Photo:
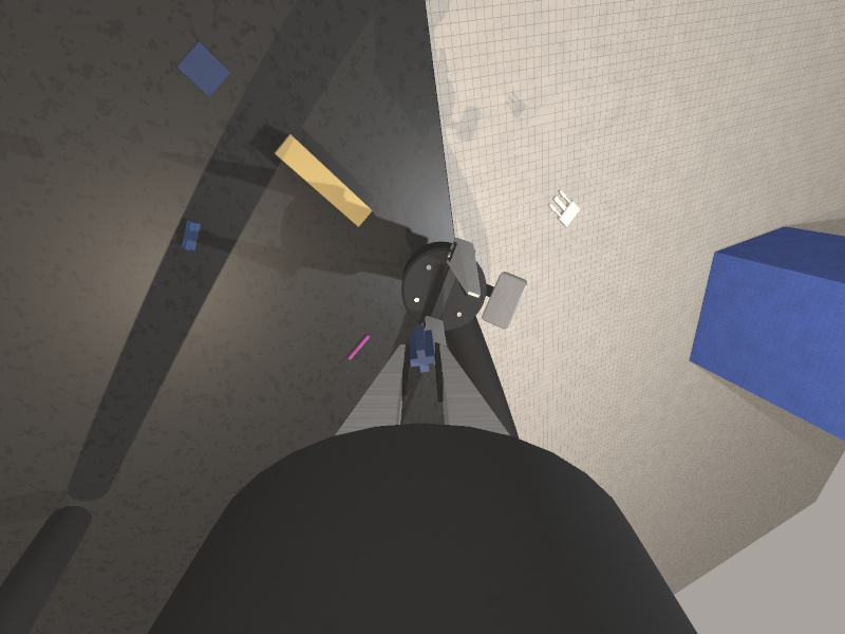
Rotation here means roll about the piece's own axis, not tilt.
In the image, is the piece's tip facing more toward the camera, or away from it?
away

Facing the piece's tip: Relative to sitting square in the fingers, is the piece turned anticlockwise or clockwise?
clockwise

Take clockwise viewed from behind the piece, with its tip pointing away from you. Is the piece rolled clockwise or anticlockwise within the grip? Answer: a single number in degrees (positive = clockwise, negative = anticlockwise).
-11
